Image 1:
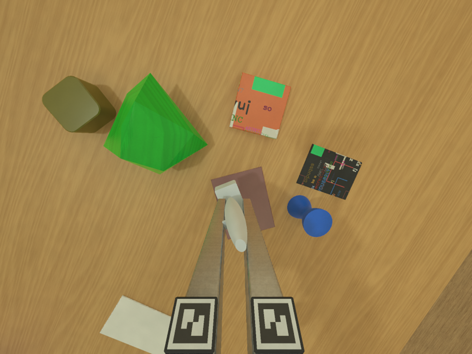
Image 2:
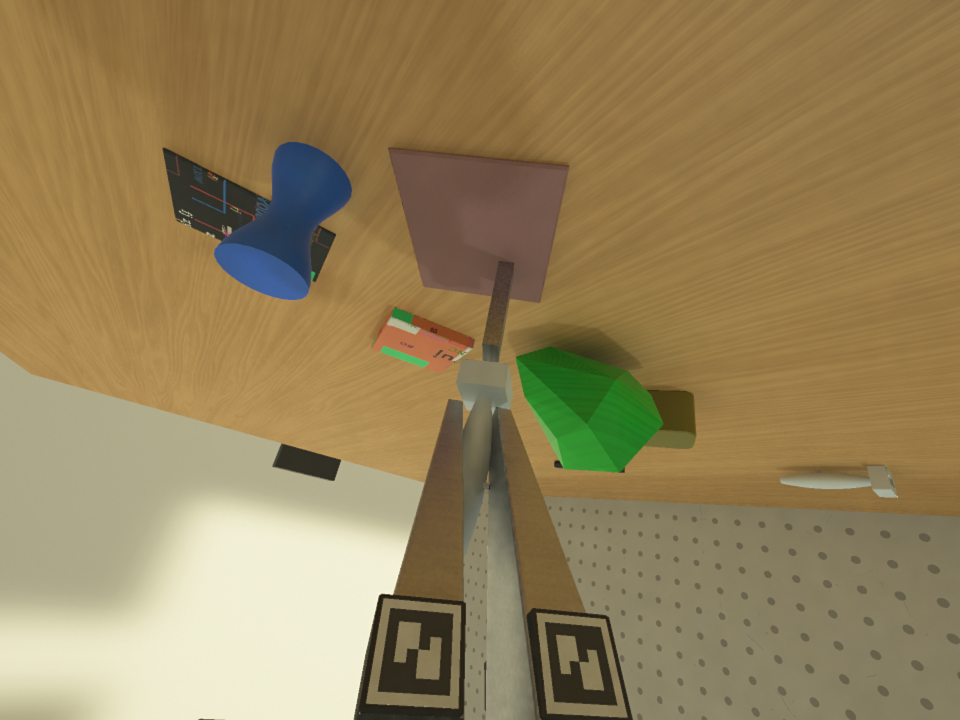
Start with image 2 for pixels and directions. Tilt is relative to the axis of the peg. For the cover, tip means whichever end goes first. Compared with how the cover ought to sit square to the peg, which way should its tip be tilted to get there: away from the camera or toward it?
Toward it
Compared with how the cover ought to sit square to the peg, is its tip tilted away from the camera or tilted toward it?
Away from the camera
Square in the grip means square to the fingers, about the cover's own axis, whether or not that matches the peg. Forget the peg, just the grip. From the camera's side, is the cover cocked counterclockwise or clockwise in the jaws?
counterclockwise
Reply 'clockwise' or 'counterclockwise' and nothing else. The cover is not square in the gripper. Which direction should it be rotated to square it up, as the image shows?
clockwise
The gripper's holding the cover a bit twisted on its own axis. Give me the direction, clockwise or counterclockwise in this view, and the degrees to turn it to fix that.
Clockwise, 21°
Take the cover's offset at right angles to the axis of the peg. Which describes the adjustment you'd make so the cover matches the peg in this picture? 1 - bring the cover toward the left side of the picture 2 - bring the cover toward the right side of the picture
1
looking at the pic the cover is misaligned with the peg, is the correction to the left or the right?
to the left
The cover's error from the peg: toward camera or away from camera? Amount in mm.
Away from camera, 9 mm.
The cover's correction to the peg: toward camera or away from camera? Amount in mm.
Toward camera, 9 mm.
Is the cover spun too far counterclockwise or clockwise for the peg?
Counterclockwise
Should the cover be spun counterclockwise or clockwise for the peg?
Clockwise
